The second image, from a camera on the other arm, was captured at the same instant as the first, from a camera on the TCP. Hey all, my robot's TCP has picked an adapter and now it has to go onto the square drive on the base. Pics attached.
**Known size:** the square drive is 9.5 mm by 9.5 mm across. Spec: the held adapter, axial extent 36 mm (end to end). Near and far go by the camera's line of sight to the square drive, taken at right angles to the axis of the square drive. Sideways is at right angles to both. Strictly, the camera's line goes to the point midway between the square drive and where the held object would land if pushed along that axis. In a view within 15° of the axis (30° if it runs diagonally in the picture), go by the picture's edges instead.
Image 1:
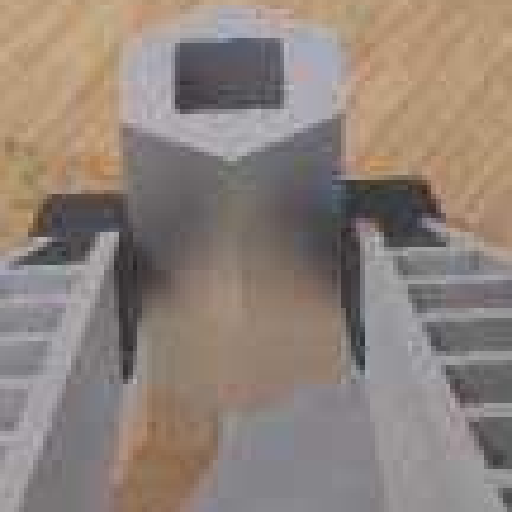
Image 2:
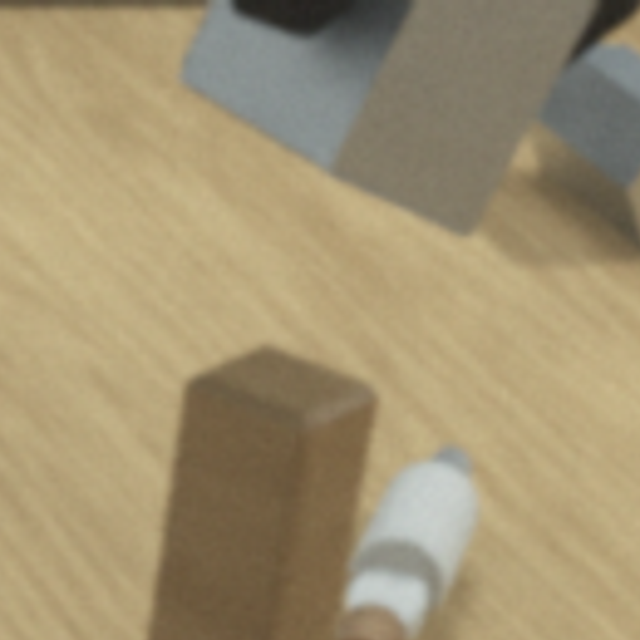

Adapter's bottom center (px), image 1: (244, 335)
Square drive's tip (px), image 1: (182, 409)
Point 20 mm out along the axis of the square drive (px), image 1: (235, 322)
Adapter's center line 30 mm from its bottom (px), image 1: (232, 124)
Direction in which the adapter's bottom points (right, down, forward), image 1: [-0.01, 0.72, 0.70]
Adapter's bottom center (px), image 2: (321, 150)
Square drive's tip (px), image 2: (284, 378)
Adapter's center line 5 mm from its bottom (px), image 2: (361, 73)
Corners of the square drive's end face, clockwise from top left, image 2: (197, 373), (266, 343), (370, 383), (302, 415)
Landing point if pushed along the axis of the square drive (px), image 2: (281, 394)
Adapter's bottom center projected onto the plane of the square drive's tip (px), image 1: (202, 401)

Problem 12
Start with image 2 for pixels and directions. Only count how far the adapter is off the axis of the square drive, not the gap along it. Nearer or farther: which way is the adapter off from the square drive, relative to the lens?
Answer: Nearer

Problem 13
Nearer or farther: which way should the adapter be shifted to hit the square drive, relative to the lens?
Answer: Farther

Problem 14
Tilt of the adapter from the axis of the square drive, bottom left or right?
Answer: Left

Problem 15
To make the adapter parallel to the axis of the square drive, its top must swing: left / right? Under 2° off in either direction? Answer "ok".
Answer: Left

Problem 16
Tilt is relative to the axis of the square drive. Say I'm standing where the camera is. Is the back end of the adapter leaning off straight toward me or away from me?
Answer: Away
